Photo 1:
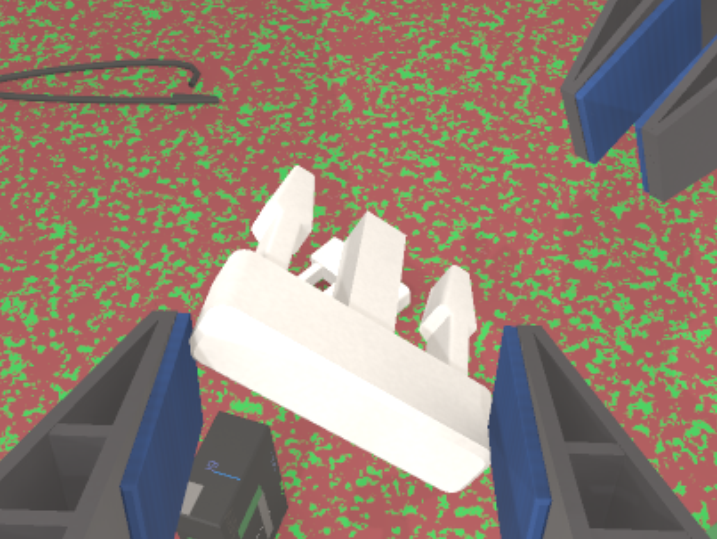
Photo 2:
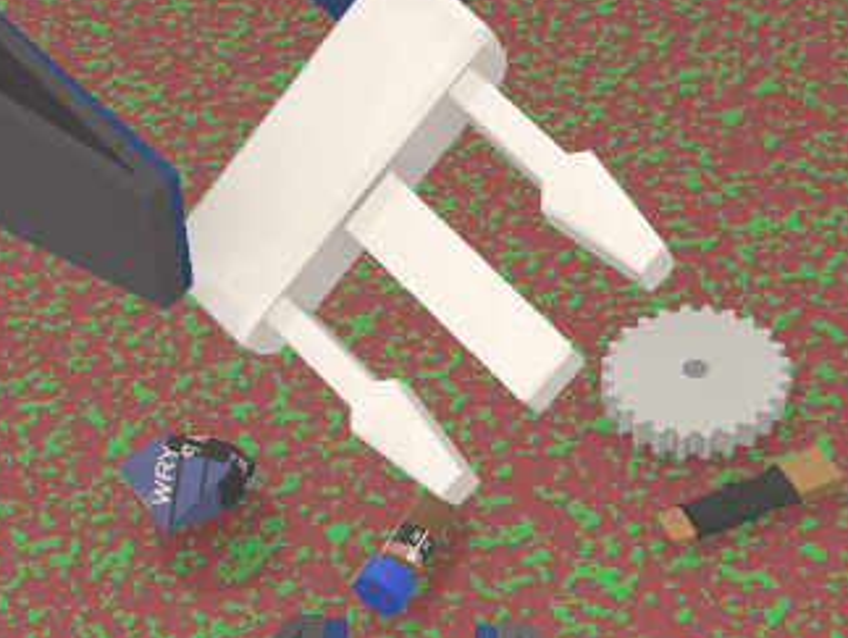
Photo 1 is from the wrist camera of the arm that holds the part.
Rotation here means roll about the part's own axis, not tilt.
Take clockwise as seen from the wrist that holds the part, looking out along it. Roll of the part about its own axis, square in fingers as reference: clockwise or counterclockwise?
Clockwise

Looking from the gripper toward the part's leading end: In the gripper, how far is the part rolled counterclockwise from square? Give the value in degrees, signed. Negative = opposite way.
-31

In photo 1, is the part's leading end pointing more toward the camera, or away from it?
Away
